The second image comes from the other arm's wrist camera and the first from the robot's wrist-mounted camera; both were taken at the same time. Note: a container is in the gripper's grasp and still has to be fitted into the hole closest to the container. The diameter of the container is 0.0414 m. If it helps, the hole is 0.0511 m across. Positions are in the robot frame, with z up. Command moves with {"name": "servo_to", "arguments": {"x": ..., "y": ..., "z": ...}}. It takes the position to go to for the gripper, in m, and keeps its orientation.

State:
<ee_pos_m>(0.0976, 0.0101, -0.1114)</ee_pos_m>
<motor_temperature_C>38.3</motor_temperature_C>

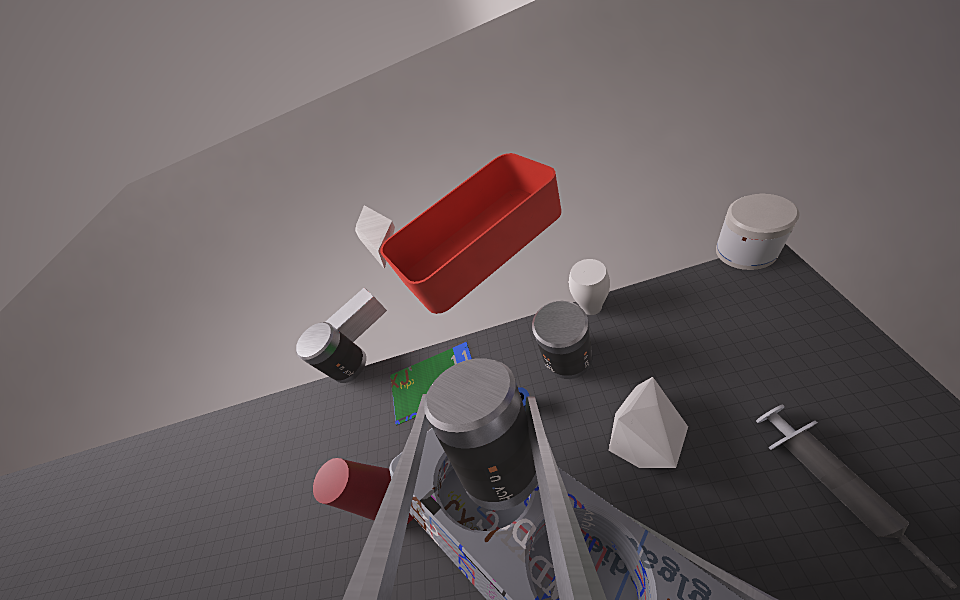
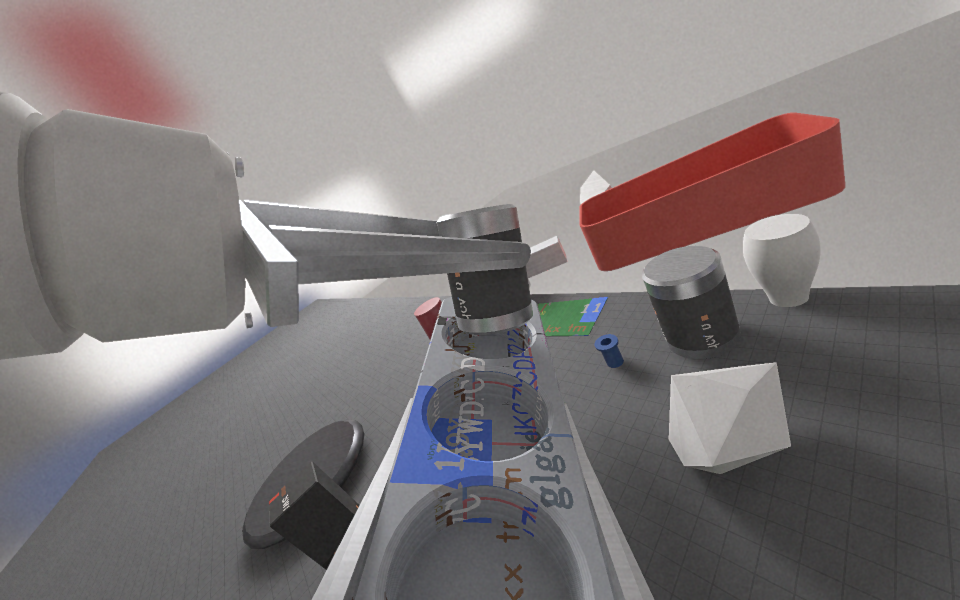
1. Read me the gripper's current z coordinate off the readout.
-0.1114 m
